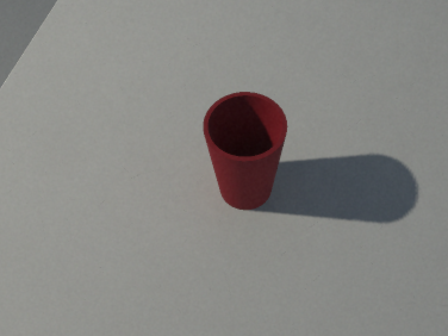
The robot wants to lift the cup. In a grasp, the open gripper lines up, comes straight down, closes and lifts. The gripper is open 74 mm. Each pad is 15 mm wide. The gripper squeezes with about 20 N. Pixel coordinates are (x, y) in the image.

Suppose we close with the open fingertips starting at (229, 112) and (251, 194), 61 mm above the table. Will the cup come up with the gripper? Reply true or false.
true
